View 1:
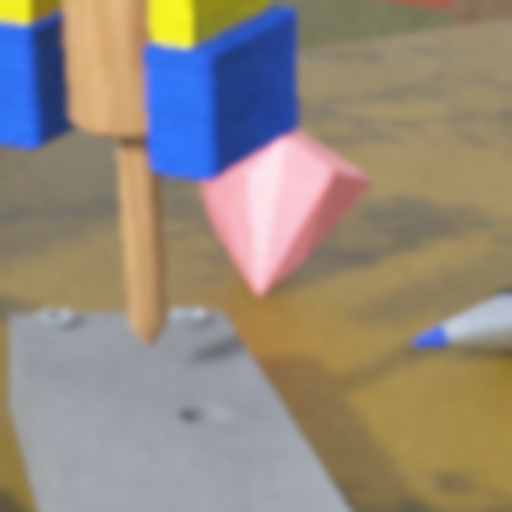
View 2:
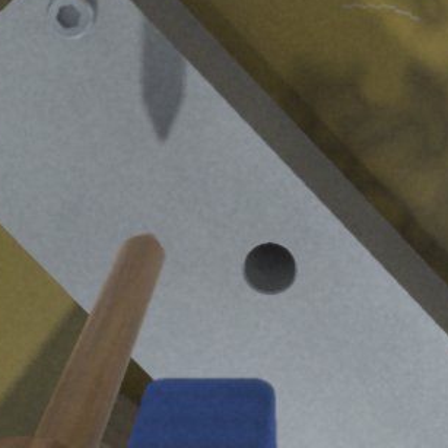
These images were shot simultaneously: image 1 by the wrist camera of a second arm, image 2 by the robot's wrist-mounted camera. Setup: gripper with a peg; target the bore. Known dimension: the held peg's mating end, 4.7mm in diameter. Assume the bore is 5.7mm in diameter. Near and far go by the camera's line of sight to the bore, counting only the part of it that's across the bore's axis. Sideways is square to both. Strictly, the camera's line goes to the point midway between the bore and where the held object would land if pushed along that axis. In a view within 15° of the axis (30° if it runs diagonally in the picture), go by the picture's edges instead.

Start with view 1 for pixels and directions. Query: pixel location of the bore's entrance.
[205, 414]
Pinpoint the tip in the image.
[149, 343]
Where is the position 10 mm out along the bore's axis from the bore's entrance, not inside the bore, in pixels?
[208, 330]
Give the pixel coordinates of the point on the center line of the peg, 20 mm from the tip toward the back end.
[140, 186]
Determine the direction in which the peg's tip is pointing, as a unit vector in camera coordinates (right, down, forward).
[0.06, 0.92, 0.39]
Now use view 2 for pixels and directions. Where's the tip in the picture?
[149, 237]
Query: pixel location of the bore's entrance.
[269, 268]
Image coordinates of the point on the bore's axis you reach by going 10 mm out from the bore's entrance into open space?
[257, 325]
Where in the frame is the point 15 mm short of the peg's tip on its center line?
[101, 354]
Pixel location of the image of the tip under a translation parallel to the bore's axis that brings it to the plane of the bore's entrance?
[161, 215]
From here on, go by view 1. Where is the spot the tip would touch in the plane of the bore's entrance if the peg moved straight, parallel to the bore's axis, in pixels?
[148, 380]
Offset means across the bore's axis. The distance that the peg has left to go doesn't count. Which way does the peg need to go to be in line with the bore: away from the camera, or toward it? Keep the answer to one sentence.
It needs to go toward the camera.
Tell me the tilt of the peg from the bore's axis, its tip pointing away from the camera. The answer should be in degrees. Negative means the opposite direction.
8
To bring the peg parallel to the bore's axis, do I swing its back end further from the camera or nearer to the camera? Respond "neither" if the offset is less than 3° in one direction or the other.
further
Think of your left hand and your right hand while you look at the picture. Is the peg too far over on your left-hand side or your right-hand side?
It's too far over on the left-hand side.
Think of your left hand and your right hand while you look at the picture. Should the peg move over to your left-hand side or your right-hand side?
It should move over to the right-hand side.
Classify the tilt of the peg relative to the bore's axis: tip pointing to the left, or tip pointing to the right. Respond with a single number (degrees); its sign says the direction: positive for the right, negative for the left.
4
